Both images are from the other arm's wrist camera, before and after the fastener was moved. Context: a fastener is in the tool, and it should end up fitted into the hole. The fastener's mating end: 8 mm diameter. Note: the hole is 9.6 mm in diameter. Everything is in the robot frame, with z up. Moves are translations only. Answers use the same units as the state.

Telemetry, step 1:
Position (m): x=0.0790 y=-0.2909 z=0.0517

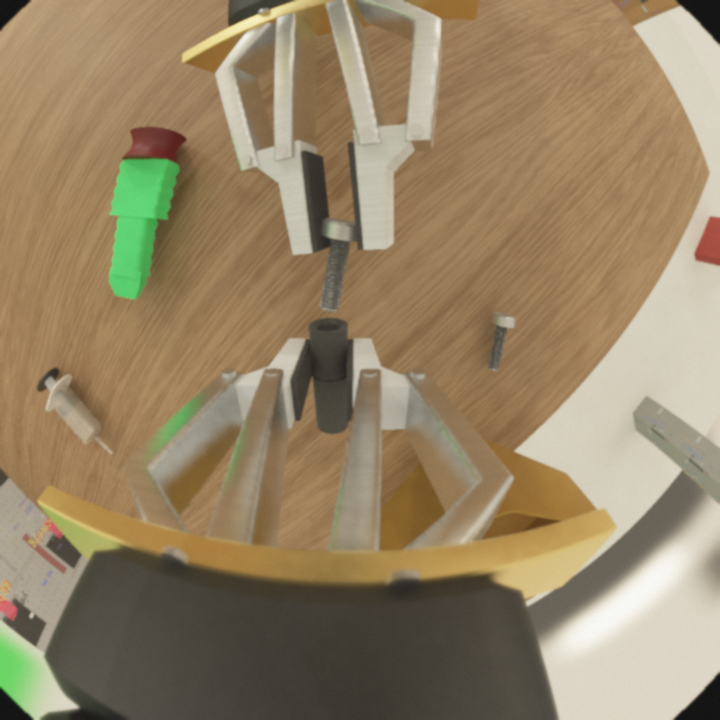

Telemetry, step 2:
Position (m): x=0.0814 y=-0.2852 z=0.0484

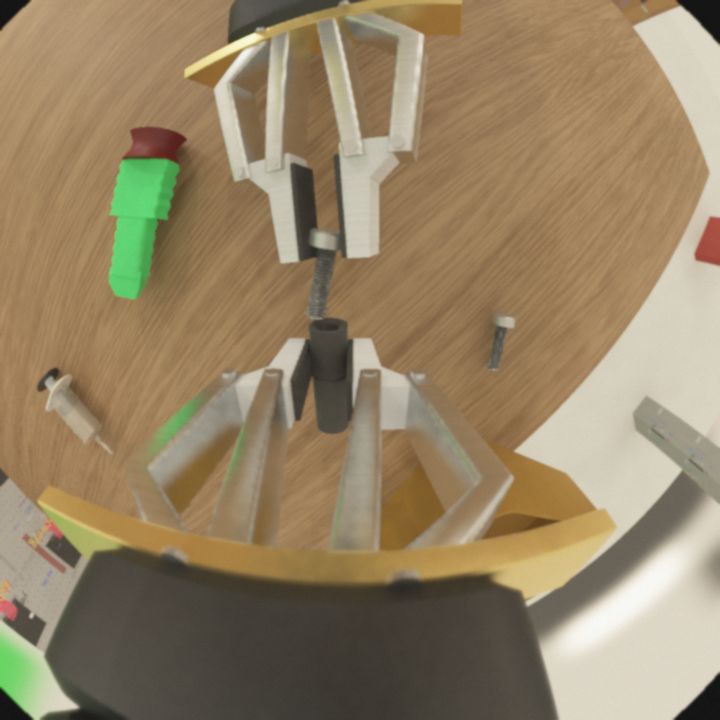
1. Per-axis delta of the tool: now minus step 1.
x=0.0024 y=0.0057 z=-0.0033

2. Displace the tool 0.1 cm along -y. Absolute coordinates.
x=0.0814 y=-0.2862 z=0.0484
